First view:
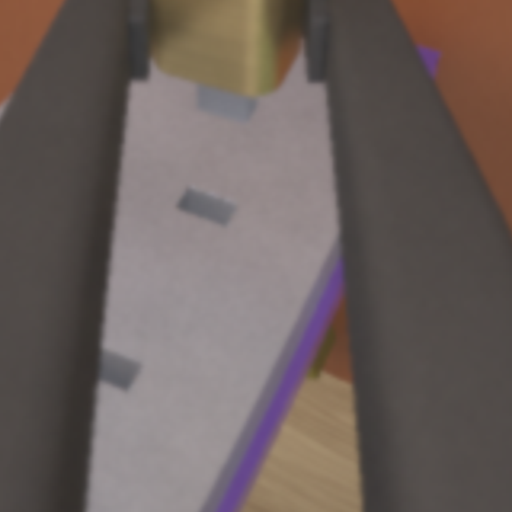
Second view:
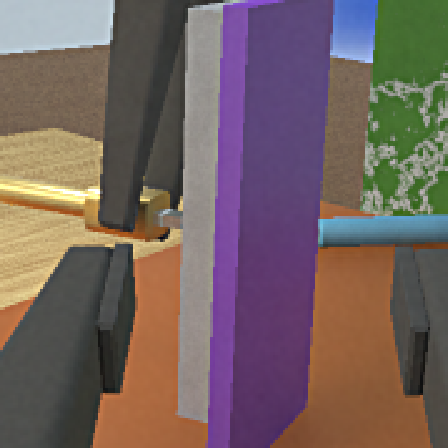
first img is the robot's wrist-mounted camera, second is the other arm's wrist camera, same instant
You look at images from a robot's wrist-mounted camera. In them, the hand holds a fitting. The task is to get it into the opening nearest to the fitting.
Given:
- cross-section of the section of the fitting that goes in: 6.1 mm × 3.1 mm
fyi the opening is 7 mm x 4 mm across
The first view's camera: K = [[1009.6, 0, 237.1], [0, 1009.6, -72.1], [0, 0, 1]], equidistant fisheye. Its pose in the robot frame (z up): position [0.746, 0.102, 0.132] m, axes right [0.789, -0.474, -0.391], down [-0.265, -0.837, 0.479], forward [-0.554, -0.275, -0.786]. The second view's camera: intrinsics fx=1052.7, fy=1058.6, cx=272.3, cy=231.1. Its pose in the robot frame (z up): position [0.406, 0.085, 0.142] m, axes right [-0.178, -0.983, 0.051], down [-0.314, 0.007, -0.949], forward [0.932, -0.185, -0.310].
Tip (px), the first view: (227, 109)
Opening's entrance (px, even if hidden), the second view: (240, 234)
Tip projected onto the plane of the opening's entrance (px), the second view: (243, 232)
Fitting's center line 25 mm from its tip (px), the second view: (105, 206)

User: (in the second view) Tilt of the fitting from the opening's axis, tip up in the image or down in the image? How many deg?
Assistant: 1 degree up

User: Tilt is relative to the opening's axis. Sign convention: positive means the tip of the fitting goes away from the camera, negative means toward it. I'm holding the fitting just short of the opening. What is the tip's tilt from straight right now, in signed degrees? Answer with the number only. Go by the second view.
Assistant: 2
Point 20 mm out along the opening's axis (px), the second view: (173, 221)

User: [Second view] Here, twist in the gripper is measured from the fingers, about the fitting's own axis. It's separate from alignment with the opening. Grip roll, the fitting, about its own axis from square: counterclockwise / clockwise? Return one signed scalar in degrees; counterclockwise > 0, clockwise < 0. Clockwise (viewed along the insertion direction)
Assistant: -22
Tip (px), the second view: (185, 221)
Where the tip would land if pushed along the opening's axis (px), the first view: (221, 211)
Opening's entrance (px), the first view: (207, 205)
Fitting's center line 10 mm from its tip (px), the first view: (227, 38)
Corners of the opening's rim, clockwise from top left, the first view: (188, 186), (239, 204), (226, 225), (174, 207)

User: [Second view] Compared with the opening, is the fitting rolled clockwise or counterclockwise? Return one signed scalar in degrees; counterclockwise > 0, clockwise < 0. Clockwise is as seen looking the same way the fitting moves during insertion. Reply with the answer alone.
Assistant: 1
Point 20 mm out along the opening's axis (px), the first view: (212, 86)

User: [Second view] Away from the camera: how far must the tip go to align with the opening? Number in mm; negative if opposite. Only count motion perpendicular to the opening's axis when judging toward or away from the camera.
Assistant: -2

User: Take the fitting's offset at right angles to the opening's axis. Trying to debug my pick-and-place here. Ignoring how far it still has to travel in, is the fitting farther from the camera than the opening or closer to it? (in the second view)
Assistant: Farther

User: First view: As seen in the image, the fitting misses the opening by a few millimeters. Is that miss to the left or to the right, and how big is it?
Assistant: To the right, 2 mm

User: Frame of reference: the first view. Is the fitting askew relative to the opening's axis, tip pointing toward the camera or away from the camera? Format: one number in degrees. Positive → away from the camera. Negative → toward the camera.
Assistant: -1
